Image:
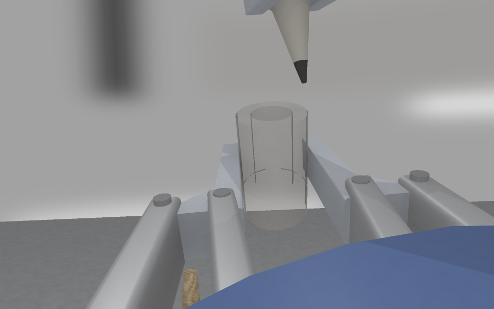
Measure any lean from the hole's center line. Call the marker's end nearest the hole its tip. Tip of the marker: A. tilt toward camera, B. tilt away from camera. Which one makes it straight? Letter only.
B
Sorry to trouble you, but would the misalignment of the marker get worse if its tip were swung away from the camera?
No
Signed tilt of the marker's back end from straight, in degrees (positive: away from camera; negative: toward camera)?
+29°
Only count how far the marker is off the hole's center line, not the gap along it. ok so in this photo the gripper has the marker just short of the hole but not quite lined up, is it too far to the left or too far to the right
too far to the right
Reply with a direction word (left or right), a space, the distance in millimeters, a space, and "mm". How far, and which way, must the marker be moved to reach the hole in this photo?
left 10.7 mm
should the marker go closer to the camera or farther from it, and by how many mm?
farther from the camera, 13.0 mm
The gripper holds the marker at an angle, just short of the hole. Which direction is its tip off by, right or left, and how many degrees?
Right, 8 degrees
